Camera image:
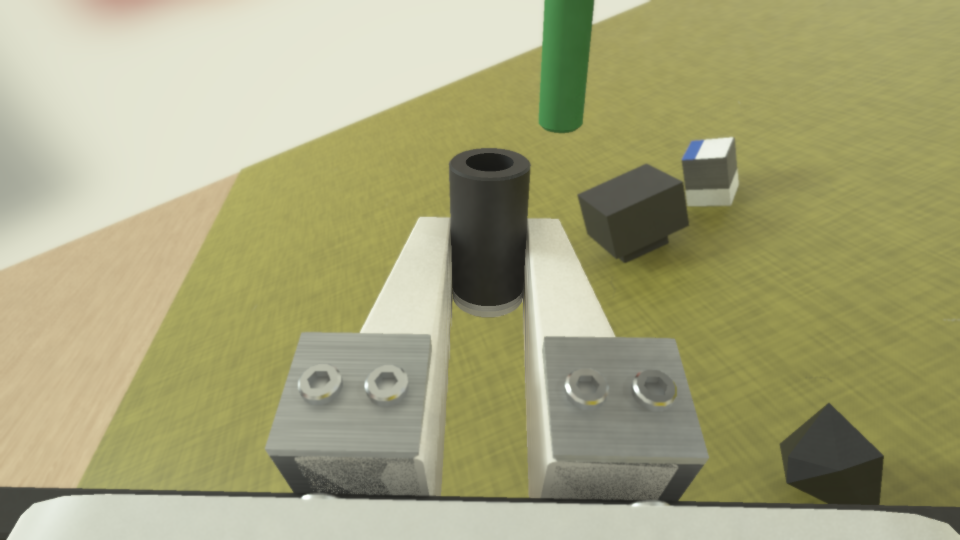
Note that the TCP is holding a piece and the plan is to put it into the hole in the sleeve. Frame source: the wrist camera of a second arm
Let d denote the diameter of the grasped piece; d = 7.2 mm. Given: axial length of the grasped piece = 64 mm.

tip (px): (560, 127)
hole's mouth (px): (489, 161)
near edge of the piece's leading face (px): (560, 133)
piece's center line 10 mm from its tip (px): (564, 63)
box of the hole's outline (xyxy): [465, 153, 513, 171]
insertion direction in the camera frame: [0.00, 0.83, 0.55]
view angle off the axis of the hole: 68 degrees
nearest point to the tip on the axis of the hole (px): (490, 128)
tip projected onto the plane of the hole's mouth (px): (557, 161)
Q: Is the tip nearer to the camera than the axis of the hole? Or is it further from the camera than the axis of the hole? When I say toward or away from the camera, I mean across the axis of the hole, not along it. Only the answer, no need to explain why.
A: further
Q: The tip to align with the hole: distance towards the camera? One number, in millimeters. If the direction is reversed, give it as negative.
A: 1.5
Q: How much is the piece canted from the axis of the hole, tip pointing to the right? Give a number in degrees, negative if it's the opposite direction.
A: 1
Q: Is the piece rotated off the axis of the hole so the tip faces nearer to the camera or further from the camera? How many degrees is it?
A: 1 degree further
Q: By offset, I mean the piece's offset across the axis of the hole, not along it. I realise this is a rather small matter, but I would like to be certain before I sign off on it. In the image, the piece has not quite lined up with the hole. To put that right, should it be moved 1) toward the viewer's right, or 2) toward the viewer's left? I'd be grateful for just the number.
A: 2
